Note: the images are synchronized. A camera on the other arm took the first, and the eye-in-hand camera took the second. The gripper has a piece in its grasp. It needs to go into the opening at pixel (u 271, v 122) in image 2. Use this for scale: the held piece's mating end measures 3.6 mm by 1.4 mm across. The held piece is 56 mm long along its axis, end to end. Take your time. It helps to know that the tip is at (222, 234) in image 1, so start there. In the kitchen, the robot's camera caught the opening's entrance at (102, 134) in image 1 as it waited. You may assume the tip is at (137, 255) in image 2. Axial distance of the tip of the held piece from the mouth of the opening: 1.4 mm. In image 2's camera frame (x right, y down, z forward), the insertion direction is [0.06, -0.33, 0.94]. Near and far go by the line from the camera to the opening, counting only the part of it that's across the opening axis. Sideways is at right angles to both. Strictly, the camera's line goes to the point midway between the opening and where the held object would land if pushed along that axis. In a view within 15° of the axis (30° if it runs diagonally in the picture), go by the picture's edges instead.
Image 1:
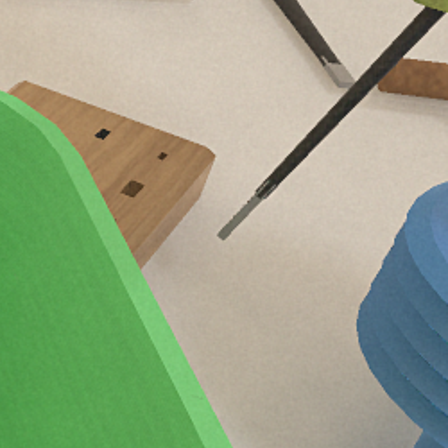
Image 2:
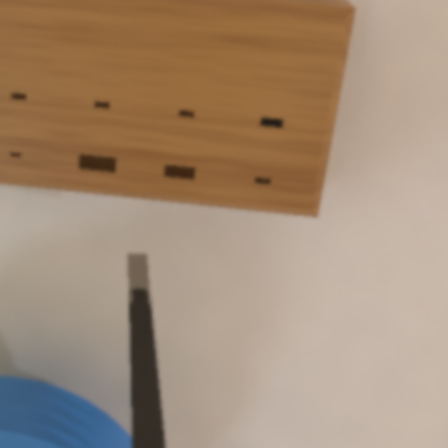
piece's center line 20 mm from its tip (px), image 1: (314, 138)
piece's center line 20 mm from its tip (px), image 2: (142, 344)
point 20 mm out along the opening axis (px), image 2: (285, 163)
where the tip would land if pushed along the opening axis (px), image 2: (137, 252)
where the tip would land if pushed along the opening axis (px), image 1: (219, 242)

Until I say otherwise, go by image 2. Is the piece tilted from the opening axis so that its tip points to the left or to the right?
left

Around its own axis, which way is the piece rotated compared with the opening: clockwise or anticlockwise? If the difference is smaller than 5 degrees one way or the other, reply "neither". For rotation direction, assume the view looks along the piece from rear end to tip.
neither

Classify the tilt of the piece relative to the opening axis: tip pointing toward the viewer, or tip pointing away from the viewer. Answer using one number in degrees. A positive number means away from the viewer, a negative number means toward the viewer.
-19

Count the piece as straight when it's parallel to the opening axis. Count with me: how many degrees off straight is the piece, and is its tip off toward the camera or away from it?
19 degrees, toward the camera.

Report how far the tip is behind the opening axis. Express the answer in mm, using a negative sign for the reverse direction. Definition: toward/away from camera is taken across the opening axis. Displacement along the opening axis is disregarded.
23

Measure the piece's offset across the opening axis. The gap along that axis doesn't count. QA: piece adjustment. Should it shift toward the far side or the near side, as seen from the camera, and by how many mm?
Near side, 23 mm

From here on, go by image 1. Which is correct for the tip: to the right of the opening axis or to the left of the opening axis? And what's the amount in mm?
23 mm right

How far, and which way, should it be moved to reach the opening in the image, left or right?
23 mm left
